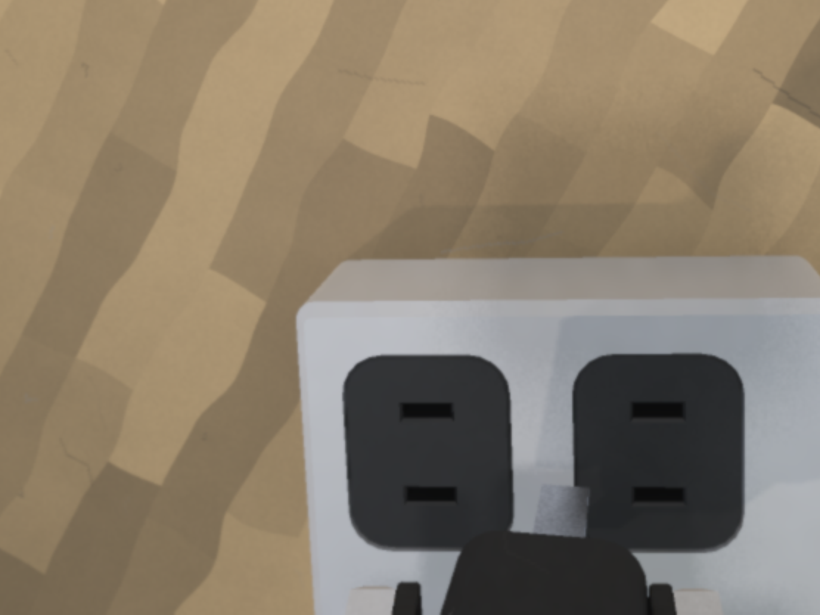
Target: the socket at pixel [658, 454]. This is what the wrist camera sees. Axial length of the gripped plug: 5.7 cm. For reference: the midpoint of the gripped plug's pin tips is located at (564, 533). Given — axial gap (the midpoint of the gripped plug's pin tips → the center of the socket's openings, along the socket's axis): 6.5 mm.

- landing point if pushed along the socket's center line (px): (565, 503)

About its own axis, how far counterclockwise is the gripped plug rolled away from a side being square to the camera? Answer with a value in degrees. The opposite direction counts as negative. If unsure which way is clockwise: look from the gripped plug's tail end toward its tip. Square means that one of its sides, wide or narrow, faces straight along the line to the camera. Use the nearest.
6

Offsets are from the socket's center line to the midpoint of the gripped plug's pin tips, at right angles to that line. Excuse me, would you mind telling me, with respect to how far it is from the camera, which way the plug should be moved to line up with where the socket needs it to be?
Nearer the camera

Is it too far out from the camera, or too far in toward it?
Too far out from the camera, 6.8 mm.

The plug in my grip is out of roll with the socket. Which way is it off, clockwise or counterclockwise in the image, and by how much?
Clockwise, by 2°.

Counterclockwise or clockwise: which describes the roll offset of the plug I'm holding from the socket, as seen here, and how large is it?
Clockwise, 2°.
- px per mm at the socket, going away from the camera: 6.7

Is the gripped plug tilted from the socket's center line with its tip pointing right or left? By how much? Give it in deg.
right, 4°
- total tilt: 4°
